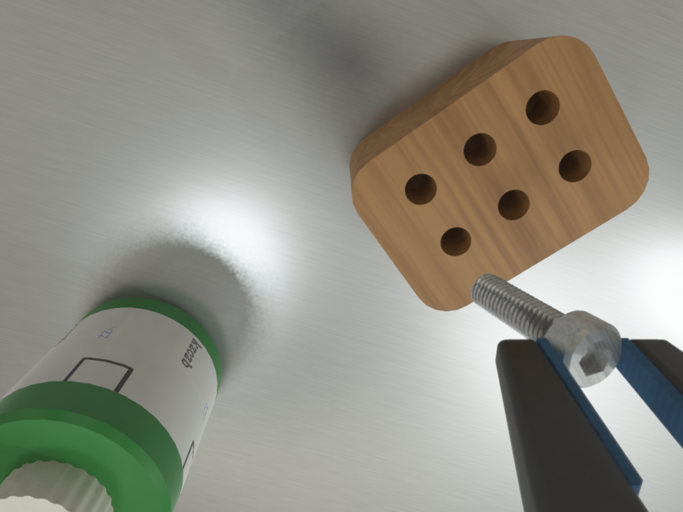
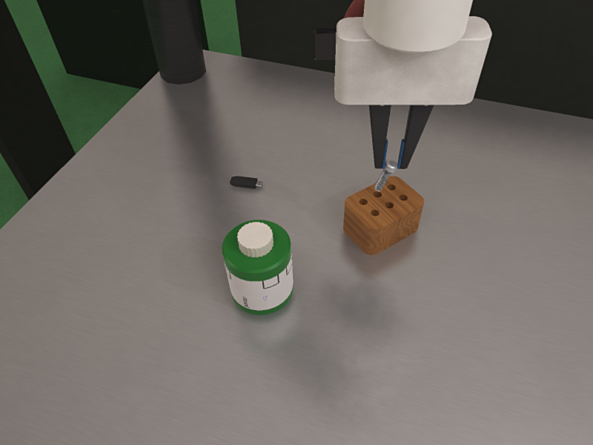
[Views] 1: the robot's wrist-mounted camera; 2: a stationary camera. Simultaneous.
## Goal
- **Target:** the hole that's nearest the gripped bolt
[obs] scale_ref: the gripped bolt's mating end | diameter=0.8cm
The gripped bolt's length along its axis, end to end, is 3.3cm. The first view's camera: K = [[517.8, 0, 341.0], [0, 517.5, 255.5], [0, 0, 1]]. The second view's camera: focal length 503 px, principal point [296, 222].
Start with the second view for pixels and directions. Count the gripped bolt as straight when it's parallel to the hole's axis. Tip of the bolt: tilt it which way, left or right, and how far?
18° to the right

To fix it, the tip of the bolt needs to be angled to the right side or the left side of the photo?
It needs to be angled to the right side.

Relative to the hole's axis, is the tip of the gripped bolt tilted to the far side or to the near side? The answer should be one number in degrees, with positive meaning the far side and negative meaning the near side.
-6

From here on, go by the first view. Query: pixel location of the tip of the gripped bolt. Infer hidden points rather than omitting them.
[485, 289]

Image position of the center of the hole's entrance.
[455, 241]

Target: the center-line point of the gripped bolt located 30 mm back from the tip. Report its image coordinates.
[584, 350]

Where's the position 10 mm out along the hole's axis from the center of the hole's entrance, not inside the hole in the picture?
[463, 254]

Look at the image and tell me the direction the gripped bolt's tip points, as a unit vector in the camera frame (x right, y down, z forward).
[-0.32, -0.29, 0.90]

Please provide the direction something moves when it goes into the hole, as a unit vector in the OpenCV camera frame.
[0.00, -0.36, 0.93]

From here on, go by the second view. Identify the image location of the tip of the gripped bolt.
[377, 188]

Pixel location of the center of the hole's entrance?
[375, 212]

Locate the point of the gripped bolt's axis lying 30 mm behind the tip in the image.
[390, 165]

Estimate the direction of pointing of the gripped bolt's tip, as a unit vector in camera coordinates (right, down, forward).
[-0.30, 0.66, 0.69]

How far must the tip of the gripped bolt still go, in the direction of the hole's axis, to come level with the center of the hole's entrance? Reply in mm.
33.9 mm

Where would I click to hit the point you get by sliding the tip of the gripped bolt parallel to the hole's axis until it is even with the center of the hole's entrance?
[374, 212]

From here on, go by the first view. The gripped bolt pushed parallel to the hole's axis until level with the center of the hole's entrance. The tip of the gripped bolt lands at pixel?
[454, 240]
